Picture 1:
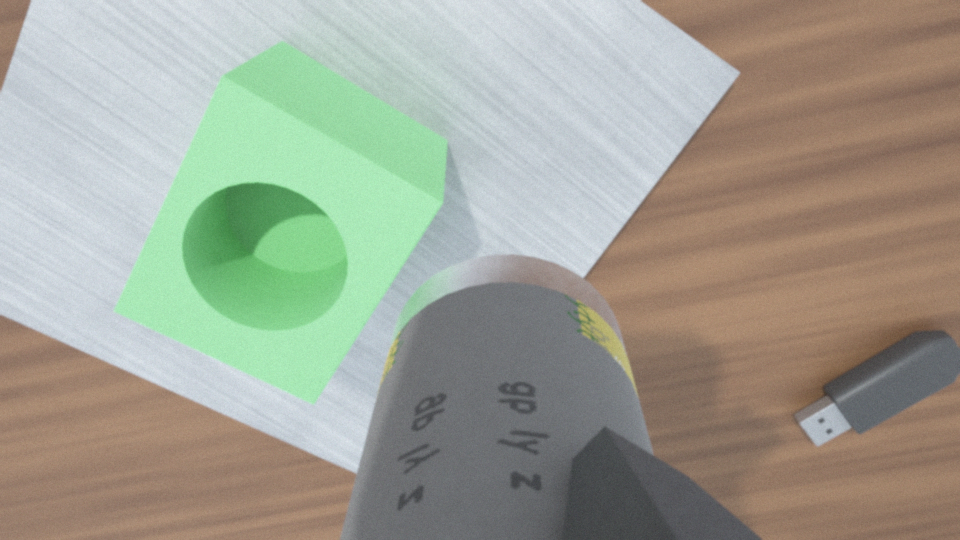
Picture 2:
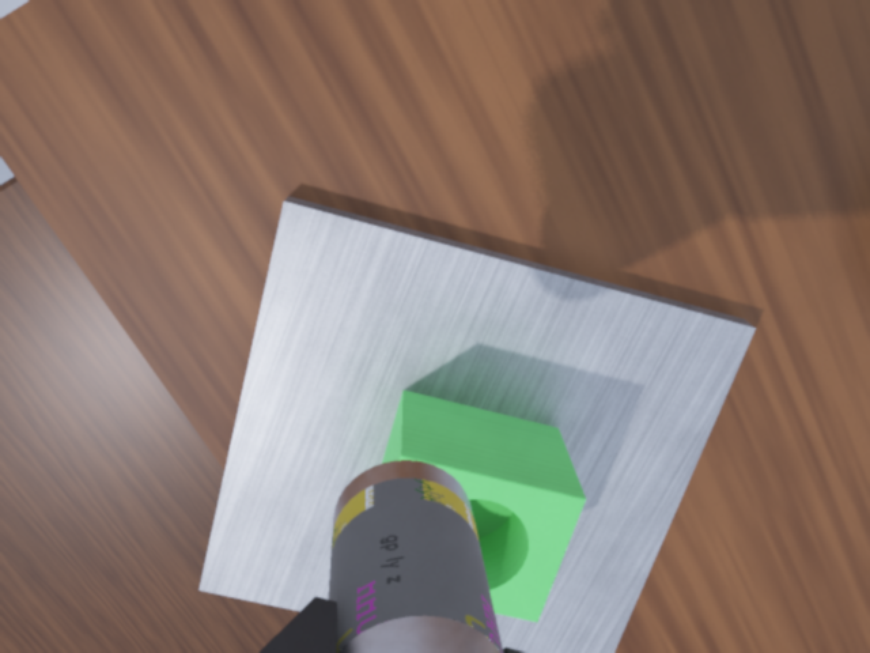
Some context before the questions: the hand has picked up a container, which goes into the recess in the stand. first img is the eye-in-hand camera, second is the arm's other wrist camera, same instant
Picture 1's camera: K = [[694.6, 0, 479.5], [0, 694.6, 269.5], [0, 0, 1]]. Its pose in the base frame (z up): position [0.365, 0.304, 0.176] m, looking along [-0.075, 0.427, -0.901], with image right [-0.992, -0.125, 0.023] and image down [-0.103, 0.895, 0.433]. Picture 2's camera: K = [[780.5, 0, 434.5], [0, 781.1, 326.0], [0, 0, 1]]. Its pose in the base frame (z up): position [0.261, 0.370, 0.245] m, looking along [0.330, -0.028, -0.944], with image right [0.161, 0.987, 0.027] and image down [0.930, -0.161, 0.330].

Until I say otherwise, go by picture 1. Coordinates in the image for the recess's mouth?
(265, 260)

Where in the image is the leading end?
(506, 347)

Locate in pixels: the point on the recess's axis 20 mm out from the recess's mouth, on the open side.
(235, 310)

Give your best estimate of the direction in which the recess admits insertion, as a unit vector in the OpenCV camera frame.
[-0.02, -0.43, 0.90]

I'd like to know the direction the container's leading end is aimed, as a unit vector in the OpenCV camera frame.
[0.03, -0.47, 0.88]

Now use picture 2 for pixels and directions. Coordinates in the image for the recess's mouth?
(474, 546)

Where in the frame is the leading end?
(402, 514)

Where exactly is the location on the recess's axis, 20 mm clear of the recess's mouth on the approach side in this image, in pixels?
(480, 592)

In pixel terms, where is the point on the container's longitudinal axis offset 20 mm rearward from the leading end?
(407, 575)

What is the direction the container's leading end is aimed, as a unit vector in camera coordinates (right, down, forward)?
[-0.09, -0.37, 0.93]

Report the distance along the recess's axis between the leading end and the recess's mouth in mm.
44.6 mm

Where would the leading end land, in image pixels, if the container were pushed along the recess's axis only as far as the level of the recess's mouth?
(404, 422)

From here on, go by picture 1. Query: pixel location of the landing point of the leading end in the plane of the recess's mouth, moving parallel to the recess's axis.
(492, 222)

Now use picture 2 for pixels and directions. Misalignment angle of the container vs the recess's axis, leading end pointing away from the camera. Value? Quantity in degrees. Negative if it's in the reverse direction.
-3

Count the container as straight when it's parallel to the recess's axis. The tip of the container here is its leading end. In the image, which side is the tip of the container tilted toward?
Left

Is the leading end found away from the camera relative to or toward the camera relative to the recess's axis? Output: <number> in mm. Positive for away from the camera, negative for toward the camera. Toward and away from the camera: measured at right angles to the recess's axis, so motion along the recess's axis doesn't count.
-41.0

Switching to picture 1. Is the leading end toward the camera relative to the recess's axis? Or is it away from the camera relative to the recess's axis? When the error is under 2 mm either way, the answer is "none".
Toward

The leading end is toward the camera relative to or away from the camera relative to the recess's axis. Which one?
Toward
